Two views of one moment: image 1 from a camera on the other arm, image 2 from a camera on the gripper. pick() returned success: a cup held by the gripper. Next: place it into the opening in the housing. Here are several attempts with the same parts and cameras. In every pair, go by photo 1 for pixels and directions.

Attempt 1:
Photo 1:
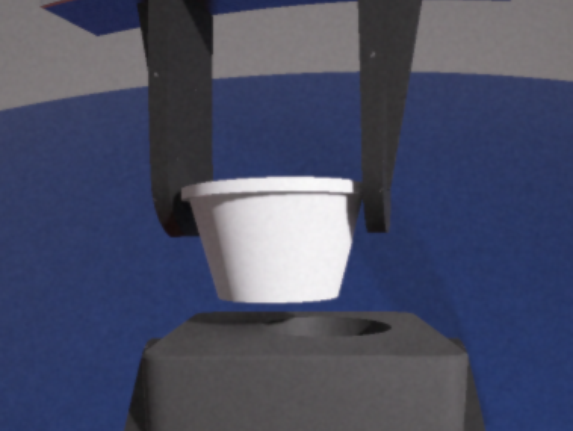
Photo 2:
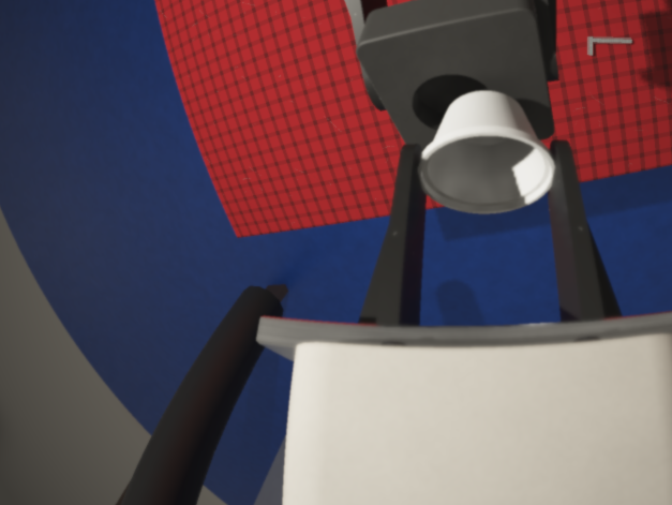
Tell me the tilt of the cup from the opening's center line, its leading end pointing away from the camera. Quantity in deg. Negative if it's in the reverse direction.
-0.1

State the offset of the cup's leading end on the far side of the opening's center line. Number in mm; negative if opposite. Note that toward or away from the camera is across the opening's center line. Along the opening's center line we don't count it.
2.5

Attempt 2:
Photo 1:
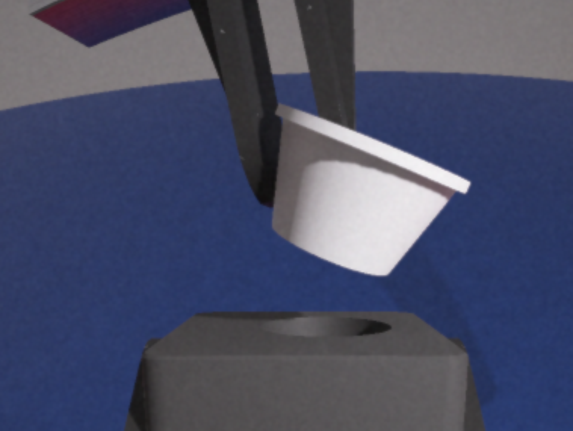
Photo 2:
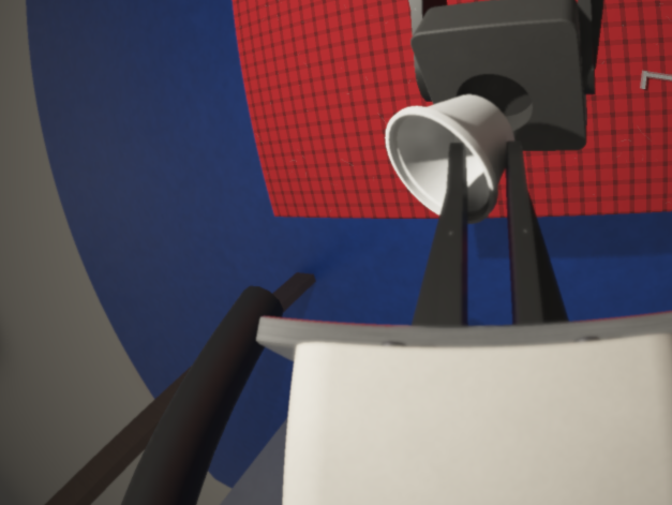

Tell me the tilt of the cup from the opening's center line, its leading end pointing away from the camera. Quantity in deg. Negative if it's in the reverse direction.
10.9

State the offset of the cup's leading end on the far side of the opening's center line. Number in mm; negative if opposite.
-3.2
